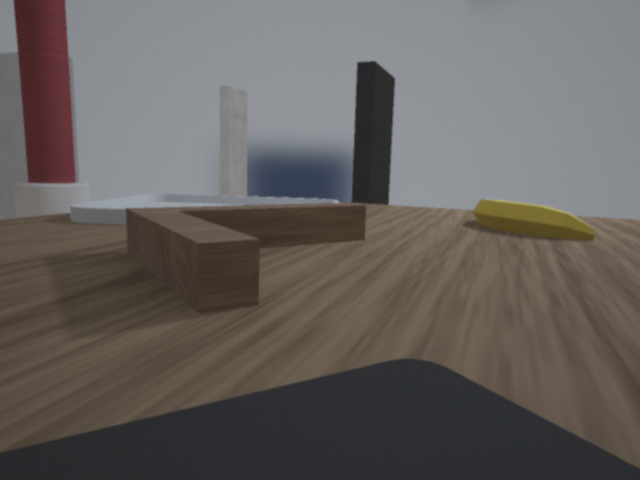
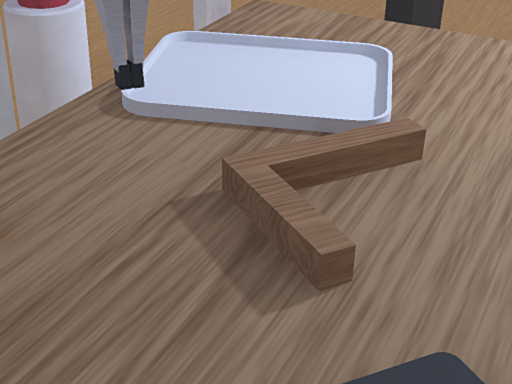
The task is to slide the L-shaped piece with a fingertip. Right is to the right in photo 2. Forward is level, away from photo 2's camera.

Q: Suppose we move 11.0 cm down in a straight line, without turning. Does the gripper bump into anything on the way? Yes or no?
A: Yes
